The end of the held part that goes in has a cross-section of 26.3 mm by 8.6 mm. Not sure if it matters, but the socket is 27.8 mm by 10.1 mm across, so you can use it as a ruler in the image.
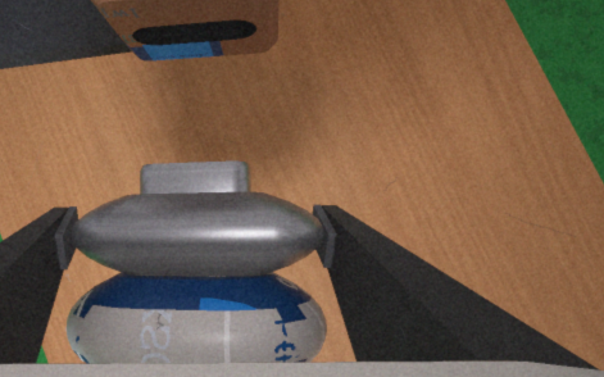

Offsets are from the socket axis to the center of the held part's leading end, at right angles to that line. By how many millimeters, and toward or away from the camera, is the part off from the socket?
8 mm away from the camera.
